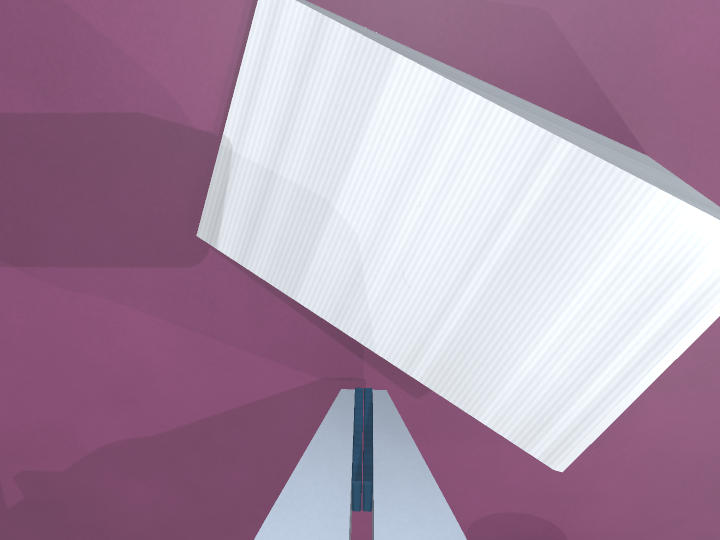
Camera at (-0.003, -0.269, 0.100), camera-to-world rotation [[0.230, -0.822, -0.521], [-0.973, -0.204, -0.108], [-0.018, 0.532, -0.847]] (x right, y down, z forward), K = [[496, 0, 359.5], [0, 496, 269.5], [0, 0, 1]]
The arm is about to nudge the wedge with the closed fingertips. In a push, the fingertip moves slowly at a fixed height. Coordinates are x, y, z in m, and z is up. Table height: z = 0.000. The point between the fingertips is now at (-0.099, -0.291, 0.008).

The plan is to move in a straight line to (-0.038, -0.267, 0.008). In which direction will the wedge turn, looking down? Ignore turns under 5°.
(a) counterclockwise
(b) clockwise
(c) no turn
b

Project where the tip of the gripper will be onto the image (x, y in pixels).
(316, 163)

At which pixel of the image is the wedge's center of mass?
(471, 243)

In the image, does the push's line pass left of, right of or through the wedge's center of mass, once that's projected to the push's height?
Left of it

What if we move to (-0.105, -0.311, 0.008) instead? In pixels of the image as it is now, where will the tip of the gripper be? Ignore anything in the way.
(427, 428)

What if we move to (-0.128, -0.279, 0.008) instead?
(297, 462)

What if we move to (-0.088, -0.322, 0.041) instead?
(522, 517)
